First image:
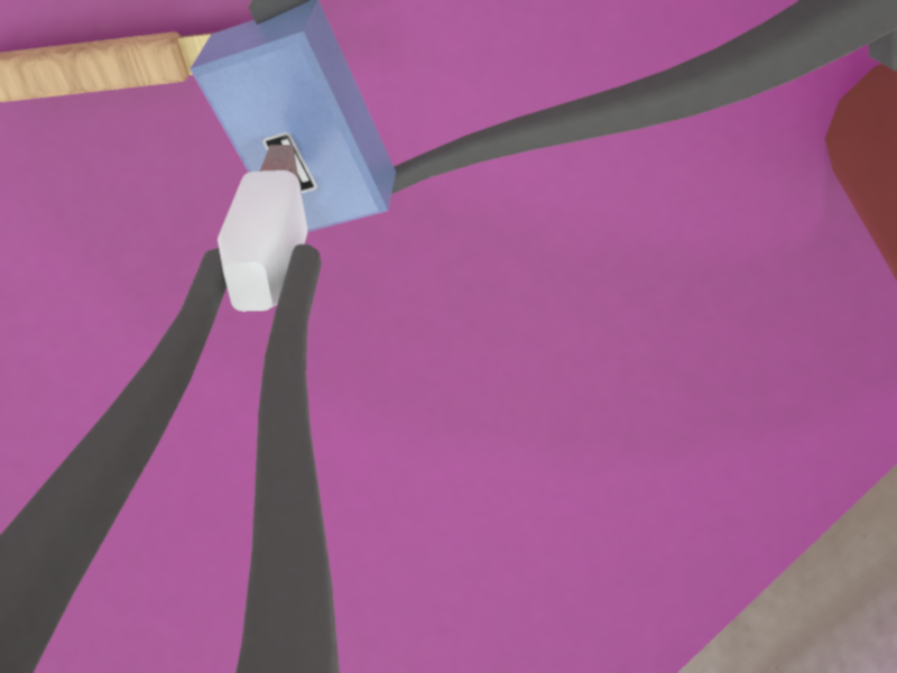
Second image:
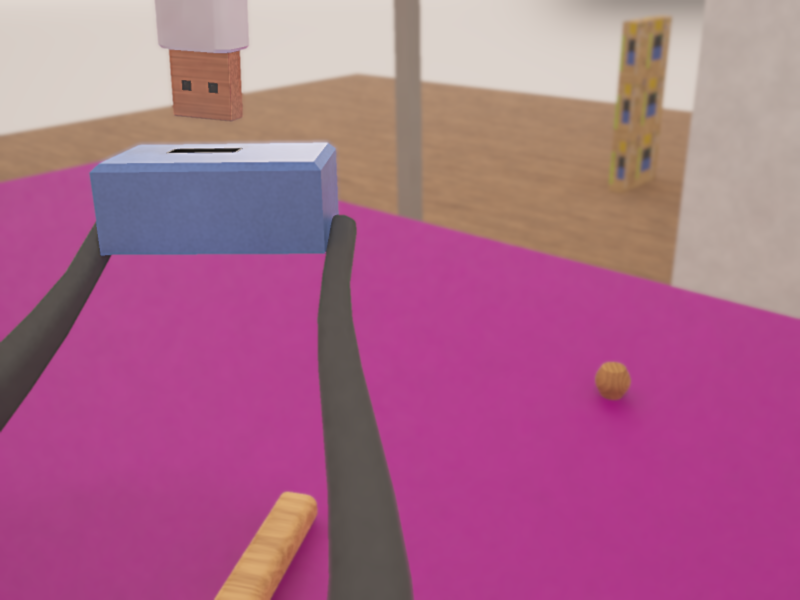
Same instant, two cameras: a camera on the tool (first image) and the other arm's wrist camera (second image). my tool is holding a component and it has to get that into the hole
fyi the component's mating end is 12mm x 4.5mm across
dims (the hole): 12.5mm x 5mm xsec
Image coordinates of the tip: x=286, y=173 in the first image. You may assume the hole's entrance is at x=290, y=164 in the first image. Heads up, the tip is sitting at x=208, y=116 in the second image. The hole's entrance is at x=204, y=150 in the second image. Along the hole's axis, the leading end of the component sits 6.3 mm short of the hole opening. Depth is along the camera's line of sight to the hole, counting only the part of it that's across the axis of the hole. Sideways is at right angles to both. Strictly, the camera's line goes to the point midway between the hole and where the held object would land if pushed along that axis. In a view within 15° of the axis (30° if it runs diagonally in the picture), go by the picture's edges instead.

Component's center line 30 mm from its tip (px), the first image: x=256, y=261
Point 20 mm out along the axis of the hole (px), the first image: x=268, y=223
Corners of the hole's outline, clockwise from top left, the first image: x=264, y=140, x=287, y=134, x=315, y=187, x=293, y=193
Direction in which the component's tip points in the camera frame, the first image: [0.03, -0.62, 0.79]
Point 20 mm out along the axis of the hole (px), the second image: x=194, y=37
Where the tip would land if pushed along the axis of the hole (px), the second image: x=211, y=151
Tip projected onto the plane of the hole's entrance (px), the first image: x=292, y=155
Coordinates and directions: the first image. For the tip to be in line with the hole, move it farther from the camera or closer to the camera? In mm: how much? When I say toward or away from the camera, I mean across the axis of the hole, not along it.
Farther, 2 mm
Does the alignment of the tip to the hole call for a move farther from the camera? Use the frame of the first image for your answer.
Yes
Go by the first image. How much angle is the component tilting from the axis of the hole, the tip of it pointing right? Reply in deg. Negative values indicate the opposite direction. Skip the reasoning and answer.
-1
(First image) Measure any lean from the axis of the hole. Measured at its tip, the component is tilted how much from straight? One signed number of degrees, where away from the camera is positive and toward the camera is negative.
+5°
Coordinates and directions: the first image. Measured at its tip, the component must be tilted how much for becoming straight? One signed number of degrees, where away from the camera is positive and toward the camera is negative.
-5°
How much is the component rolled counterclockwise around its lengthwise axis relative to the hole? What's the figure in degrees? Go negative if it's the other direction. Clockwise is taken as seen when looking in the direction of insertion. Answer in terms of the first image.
-16
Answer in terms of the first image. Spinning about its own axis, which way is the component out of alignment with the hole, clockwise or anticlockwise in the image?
It's out clockwise.
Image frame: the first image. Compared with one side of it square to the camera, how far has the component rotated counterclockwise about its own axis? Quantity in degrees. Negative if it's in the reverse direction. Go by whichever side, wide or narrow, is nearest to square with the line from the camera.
26
